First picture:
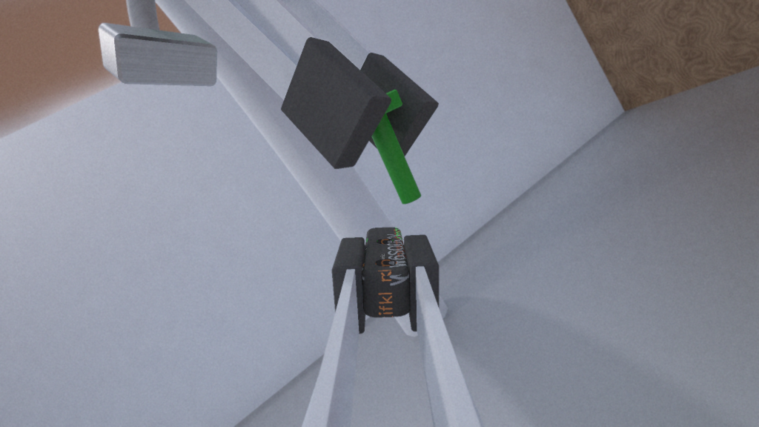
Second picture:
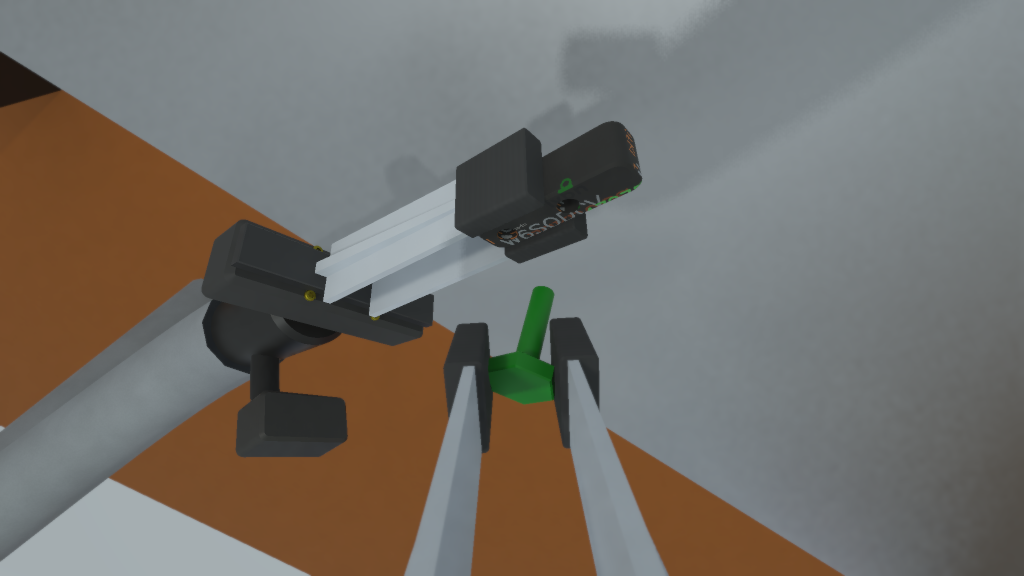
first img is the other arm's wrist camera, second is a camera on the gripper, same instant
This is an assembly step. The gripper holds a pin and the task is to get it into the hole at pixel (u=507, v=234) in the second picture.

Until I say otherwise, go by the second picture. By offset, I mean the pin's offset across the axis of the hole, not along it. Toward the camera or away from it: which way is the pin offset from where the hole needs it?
Away

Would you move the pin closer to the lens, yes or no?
Yes

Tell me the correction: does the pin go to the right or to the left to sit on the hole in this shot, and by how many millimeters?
To the left, 10.8 millimeters

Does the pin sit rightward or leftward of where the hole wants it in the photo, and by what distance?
Rightward, 10.8 mm

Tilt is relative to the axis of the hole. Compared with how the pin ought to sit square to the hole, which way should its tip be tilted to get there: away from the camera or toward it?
Toward it

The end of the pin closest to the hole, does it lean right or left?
It leans right.

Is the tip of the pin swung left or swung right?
It's swung right.
